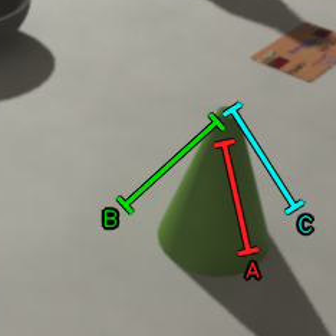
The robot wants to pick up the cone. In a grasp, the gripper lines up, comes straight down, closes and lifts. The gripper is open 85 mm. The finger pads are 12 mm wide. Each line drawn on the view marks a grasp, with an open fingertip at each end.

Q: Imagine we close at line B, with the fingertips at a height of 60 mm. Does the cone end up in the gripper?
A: No.
